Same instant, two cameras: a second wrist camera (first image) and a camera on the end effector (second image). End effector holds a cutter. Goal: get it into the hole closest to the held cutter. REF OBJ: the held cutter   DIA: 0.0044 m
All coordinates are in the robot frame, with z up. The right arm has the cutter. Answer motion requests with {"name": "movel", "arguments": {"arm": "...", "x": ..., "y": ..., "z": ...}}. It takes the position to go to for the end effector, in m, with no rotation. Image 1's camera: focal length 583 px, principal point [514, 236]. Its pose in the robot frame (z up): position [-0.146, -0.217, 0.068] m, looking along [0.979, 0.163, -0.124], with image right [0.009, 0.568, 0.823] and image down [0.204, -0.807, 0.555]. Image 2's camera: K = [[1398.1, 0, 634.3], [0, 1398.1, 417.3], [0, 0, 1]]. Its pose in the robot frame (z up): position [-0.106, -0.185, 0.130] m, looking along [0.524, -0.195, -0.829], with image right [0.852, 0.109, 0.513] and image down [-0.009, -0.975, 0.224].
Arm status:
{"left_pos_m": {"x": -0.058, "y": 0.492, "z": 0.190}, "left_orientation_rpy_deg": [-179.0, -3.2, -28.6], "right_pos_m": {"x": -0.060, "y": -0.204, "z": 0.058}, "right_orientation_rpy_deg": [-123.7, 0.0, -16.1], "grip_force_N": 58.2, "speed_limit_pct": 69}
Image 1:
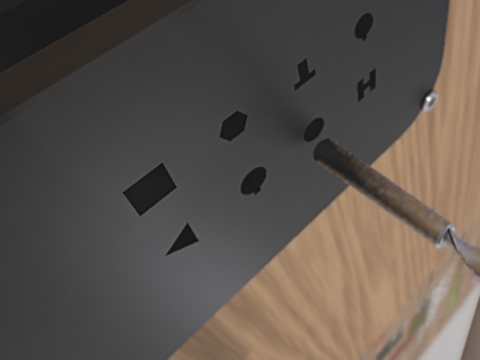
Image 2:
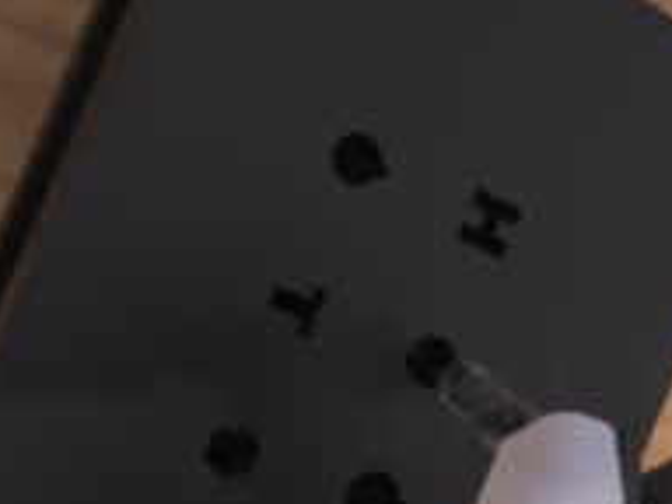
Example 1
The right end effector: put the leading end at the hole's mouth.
{"name": "movel", "arguments": {"arm": "right", "x": -0.062, "y": -0.202, "z": 0.056}}

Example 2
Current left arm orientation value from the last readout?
[-179.0, -3.2, -28.6]
